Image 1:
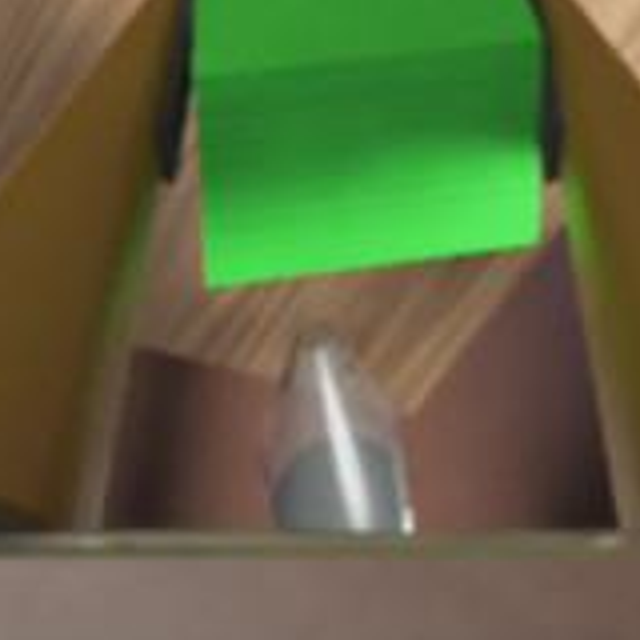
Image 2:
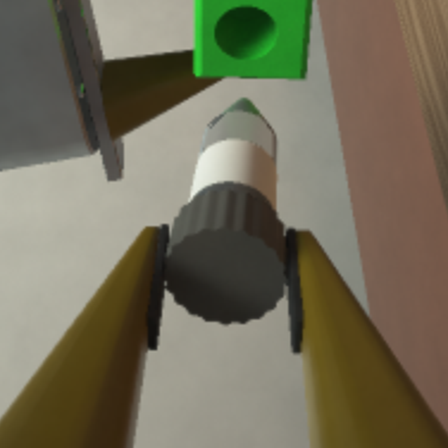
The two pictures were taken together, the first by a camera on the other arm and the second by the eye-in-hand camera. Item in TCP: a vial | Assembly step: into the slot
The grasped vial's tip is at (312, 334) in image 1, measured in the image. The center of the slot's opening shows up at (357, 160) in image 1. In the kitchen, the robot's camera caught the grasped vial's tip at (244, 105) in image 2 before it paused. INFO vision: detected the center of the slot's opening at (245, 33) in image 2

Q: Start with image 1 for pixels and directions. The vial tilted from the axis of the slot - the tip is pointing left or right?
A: Left
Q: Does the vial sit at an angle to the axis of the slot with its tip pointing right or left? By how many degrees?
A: Left, 5 degrees
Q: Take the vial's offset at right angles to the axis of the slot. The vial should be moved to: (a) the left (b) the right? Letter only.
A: b
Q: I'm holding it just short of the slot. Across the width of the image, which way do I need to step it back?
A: To the right.
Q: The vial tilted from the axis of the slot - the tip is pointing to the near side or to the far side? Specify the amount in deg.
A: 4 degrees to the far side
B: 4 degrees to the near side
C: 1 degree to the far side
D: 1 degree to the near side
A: A
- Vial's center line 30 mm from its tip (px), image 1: (338, 510)
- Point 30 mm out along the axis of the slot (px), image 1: (361, 338)
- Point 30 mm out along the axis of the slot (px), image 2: (246, 91)
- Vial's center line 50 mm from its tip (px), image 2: (228, 239)
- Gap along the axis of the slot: 27.6 mm
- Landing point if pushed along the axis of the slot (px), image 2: (244, 51)
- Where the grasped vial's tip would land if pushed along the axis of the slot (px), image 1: (306, 168)
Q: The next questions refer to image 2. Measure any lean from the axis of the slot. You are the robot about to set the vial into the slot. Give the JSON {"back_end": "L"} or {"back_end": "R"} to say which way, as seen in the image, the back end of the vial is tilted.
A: {"back_end": "L"}
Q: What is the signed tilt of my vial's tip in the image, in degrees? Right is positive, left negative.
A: 4°
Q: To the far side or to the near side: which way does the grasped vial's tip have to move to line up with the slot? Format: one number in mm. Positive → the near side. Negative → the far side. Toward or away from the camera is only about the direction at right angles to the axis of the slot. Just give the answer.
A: 6.7
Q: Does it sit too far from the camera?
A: Yes.
